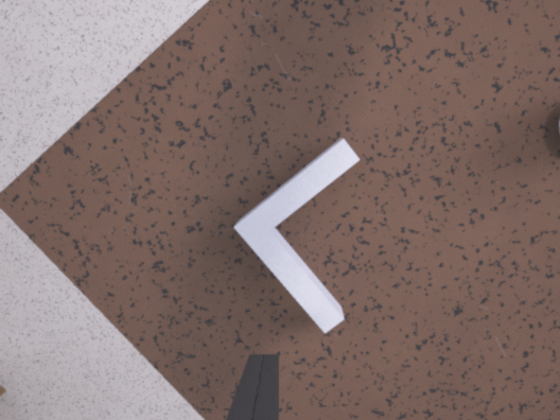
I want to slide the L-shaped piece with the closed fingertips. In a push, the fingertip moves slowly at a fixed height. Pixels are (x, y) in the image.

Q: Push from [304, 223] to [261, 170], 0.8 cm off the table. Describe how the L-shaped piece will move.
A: It slides, and turns counterclockwise by about 10° (seen from above).

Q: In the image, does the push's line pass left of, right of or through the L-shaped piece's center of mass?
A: Right of it

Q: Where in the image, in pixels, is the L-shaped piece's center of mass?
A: [297, 233]
